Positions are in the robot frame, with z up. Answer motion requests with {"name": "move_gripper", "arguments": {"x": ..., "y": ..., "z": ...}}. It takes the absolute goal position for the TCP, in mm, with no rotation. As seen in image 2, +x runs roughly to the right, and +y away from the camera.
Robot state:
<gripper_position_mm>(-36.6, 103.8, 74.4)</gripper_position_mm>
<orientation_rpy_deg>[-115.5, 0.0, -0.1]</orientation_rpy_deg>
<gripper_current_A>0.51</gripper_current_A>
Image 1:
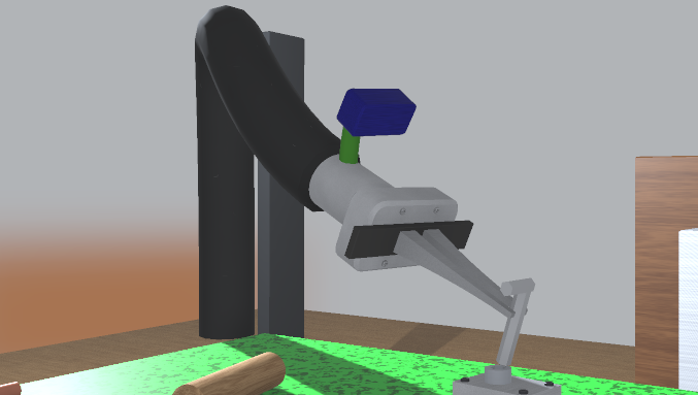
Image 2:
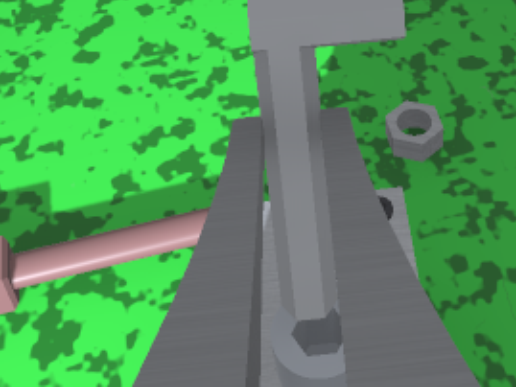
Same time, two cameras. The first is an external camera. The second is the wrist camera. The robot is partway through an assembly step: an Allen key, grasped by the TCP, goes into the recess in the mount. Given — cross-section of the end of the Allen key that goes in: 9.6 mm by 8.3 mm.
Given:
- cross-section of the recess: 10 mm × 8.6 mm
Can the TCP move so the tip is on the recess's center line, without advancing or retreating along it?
{"name": "move_gripper", "arguments": {"x": -35.3, "y": 100.7, "z": 74.4}}
